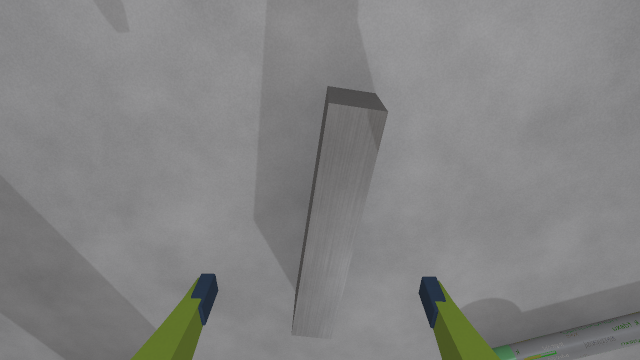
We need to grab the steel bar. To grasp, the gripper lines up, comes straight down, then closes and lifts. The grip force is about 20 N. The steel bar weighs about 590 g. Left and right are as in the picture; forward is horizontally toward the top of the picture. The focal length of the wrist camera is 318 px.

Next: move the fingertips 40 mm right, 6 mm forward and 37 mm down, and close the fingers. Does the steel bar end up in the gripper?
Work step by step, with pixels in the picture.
Open fingertips: (320, 216) and (483, 219)
Their height above the table: 11 mm
Way in: a finger hits the steel bar at (308, 248).
Answer: No

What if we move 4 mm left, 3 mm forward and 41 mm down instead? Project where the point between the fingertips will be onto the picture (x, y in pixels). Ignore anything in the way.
(312, 217)

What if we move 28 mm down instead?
(319, 238)

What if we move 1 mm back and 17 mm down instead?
(319, 256)

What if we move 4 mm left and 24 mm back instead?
(308, 325)

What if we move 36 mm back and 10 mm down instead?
(318, 323)

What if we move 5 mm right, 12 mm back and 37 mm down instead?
(329, 245)
